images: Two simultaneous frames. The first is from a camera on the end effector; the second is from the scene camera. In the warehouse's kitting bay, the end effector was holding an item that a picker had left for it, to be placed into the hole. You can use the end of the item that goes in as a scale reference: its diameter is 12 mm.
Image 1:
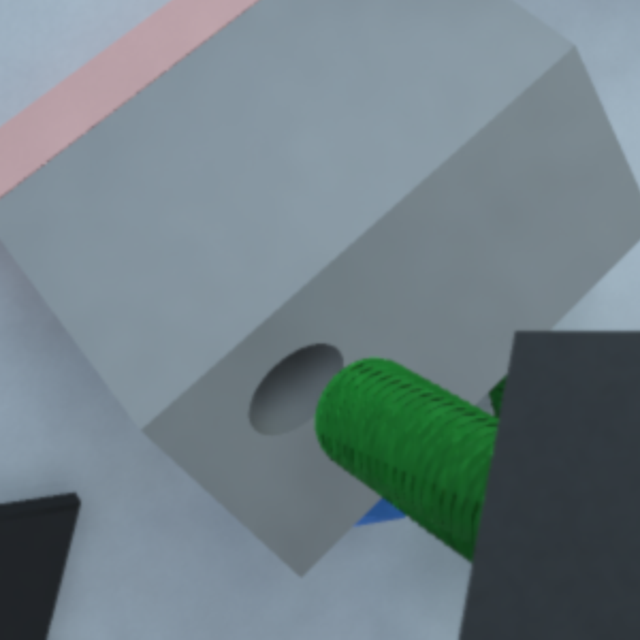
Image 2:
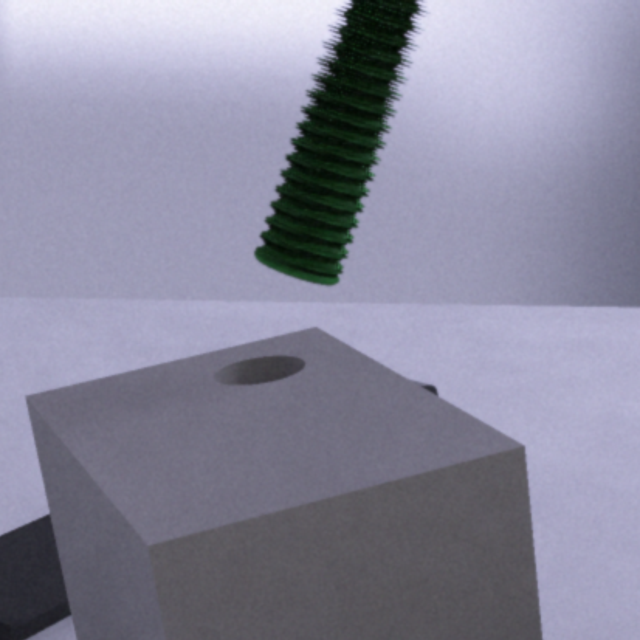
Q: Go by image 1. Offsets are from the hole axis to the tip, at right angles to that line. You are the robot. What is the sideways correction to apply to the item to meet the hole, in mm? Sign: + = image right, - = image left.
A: -3.7 mm

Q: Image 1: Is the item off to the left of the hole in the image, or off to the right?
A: It's off to the right.

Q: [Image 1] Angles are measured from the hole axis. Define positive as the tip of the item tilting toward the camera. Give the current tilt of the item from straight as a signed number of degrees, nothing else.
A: -26

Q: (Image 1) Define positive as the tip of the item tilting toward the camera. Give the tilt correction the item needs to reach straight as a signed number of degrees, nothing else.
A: 26

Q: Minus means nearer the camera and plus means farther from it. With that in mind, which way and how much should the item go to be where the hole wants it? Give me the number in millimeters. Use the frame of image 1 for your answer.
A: +5.7 mm

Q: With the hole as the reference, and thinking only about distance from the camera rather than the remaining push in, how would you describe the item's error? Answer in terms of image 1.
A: Closer to the camera than the target
